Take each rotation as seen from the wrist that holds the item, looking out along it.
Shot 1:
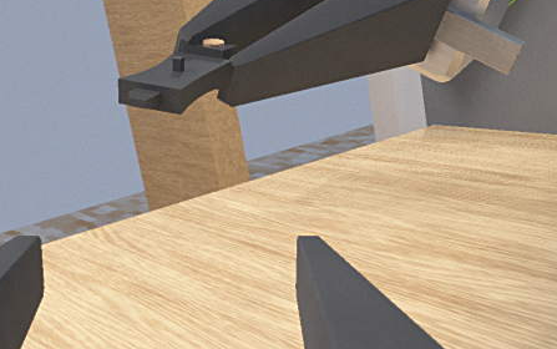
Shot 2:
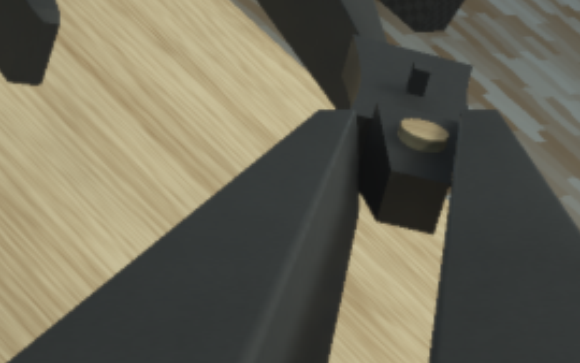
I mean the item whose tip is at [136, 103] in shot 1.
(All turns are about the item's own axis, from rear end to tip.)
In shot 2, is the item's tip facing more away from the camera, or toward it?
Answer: Away
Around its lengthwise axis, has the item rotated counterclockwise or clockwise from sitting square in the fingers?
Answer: Clockwise
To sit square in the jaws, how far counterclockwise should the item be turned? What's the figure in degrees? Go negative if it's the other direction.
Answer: 17
